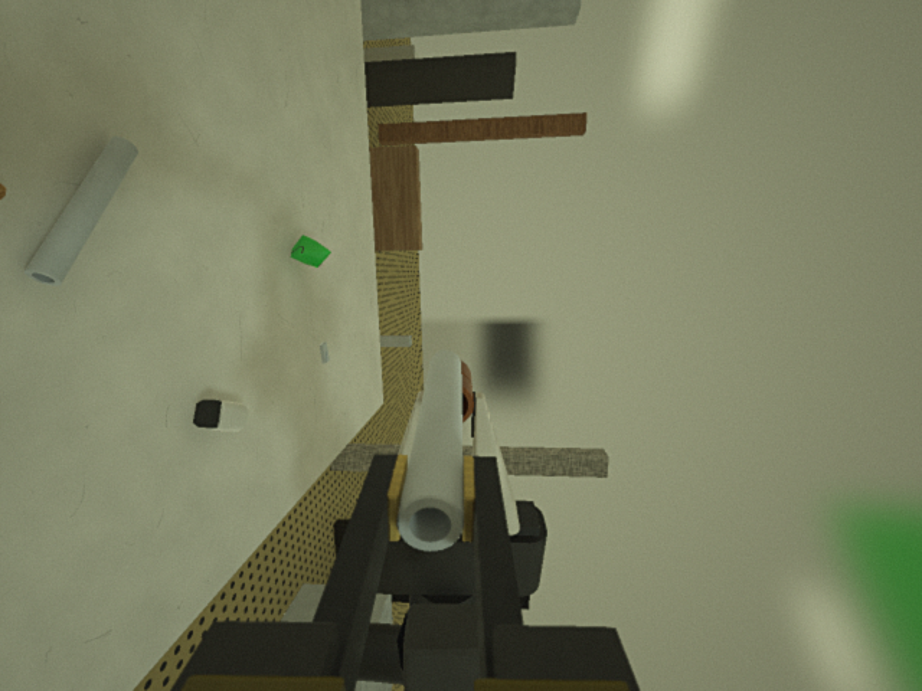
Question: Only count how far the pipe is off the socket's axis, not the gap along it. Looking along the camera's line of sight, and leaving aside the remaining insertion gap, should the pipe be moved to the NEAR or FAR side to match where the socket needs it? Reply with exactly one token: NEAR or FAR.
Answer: FAR
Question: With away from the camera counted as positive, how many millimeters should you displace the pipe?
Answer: 21.3 mm
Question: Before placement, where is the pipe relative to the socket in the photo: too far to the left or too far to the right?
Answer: It's too far to the left.
